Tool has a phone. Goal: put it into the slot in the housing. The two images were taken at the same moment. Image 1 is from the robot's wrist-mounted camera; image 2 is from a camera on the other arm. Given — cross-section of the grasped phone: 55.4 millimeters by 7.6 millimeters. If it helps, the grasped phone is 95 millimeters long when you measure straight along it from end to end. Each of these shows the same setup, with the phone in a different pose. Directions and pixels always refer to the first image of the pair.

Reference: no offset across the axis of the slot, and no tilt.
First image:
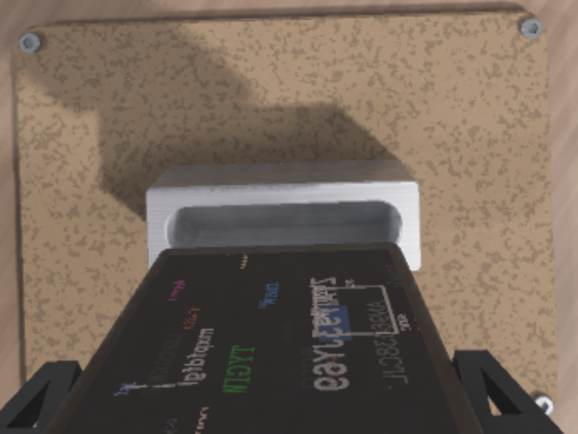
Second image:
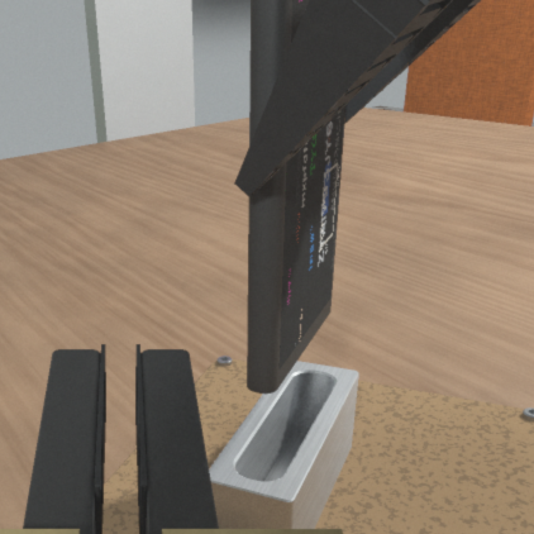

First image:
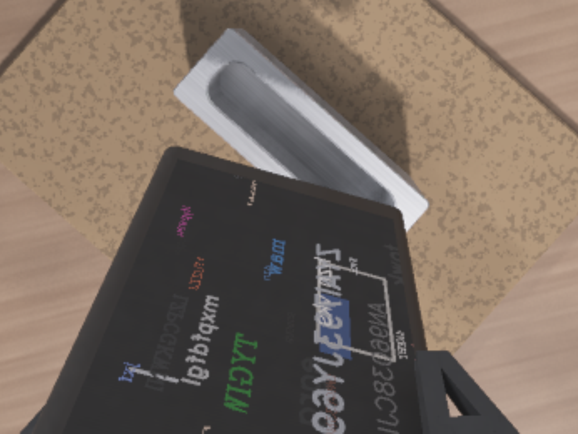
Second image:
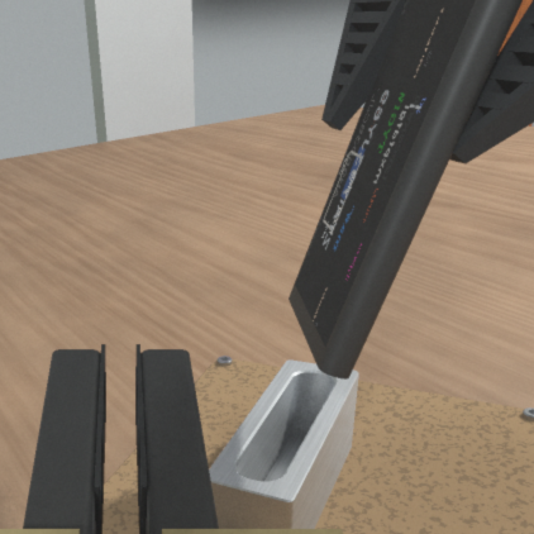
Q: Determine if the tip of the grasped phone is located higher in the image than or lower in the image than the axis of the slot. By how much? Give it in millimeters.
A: Lower, 4 mm

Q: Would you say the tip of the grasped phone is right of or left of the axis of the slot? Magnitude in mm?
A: Left, 4 mm

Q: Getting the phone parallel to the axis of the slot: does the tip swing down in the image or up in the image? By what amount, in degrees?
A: Down, 19°

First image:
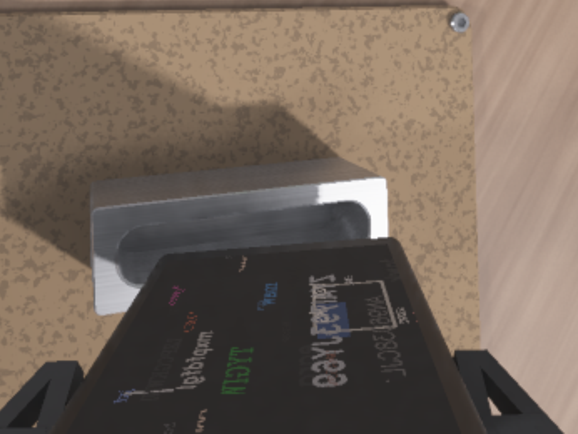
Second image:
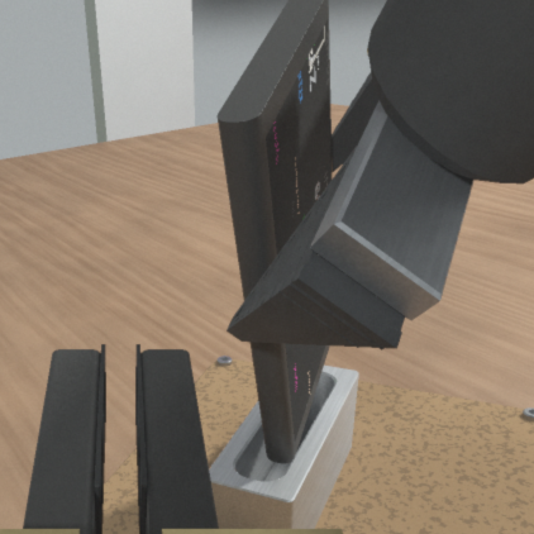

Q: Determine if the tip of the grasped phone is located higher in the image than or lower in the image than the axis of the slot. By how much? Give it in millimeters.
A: Lower, 2 mm

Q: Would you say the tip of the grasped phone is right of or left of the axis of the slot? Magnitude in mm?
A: Right, 4 mm

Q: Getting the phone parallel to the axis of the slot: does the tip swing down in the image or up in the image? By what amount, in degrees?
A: Down, 1°

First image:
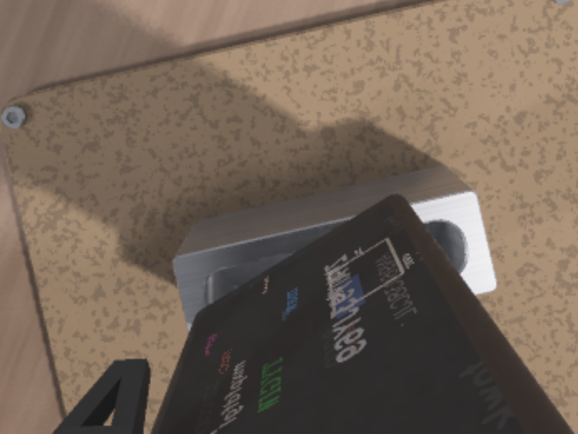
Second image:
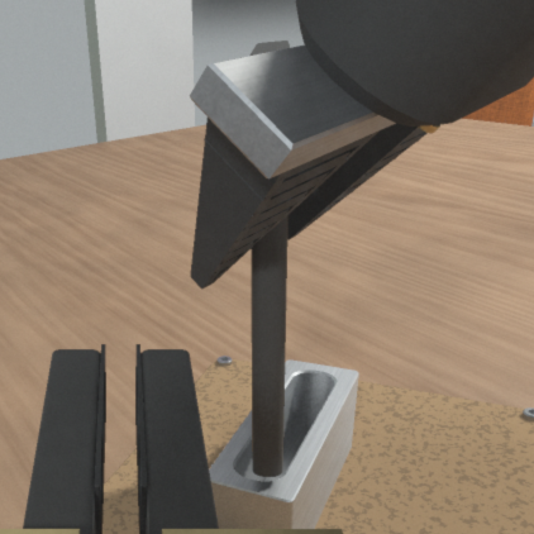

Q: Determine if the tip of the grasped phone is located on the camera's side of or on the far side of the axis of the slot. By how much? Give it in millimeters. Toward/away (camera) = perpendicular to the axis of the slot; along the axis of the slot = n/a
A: Camera's side, 3 mm

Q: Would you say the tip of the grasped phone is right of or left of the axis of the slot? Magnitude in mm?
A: Left, 7 mm

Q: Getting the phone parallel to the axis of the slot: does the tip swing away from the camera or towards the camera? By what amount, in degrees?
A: Towards, 1°
